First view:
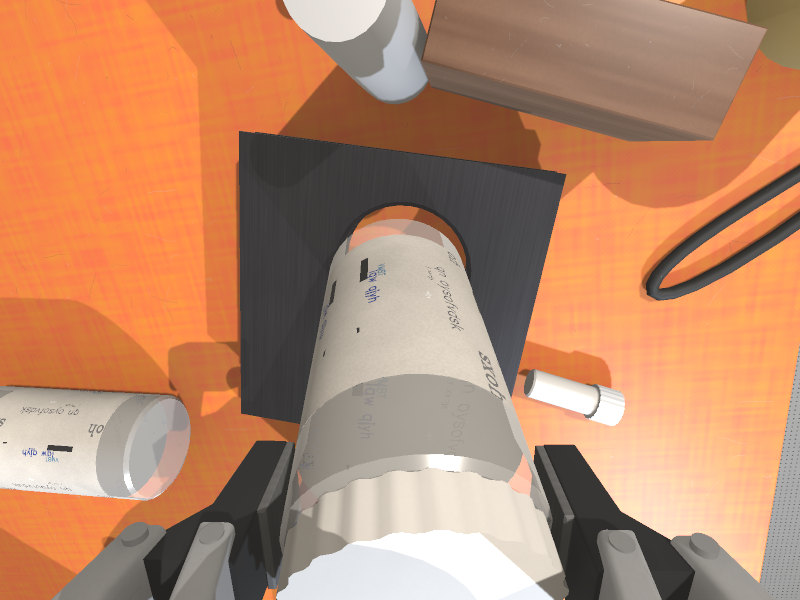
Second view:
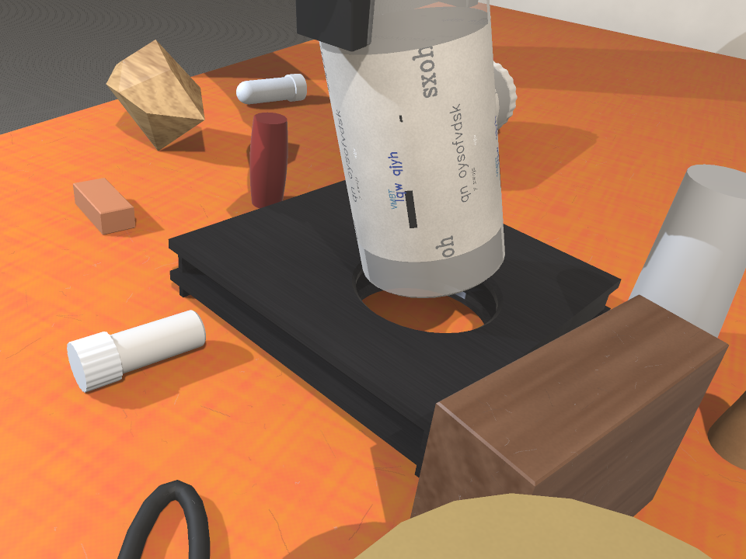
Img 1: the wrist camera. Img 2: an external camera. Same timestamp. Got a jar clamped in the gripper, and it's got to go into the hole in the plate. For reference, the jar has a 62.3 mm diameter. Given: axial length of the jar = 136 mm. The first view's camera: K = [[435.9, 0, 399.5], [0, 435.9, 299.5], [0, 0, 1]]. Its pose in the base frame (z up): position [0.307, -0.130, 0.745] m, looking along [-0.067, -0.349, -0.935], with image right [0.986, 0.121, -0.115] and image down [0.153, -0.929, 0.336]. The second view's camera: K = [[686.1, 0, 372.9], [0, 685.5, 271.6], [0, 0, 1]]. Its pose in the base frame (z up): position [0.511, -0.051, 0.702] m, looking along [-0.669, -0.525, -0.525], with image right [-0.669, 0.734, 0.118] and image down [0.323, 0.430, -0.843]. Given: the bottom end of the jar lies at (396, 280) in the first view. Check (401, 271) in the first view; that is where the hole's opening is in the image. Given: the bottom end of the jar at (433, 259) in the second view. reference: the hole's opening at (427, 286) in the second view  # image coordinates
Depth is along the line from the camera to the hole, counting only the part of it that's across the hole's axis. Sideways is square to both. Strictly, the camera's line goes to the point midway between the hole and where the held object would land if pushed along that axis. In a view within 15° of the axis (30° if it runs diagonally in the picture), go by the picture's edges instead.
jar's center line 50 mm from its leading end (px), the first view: (401, 347)
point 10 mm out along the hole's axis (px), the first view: (399, 277)
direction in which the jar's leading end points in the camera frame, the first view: [-0.04, -0.53, 0.84]
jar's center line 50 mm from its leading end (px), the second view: (419, 154)
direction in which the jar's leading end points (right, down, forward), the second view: [0.15, 0.84, 0.52]
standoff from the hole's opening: 14 mm
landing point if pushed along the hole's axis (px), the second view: (428, 285)
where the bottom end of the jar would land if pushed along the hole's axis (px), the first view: (400, 271)
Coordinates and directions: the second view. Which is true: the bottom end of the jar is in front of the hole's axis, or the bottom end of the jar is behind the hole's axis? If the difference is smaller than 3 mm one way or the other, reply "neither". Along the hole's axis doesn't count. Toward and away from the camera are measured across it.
neither
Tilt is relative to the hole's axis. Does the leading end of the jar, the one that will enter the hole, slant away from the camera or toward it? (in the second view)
away
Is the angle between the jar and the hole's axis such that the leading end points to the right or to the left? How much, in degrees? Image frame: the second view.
right, 15°
